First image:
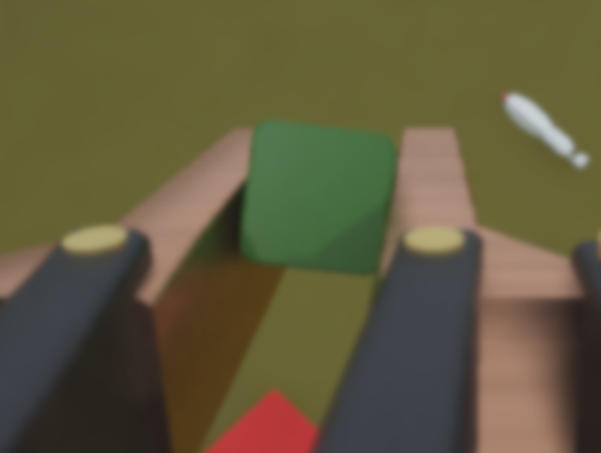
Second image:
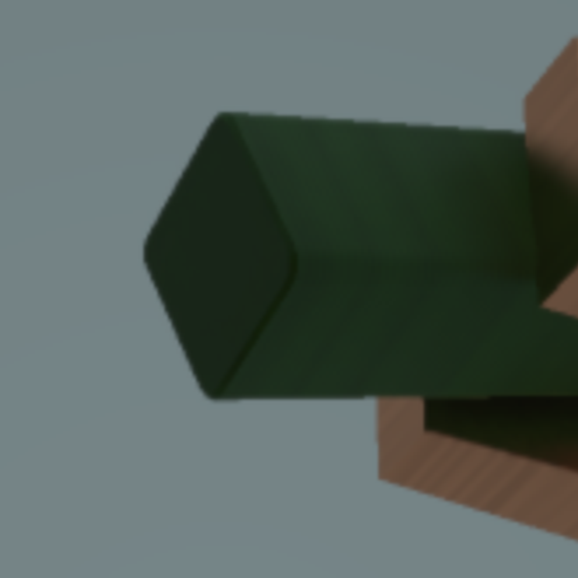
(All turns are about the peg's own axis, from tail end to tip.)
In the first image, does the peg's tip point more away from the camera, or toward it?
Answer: Away

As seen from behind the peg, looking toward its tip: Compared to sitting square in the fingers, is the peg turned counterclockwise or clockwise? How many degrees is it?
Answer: Clockwise, 7°

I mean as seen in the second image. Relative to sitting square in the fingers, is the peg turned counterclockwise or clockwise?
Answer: Counterclockwise
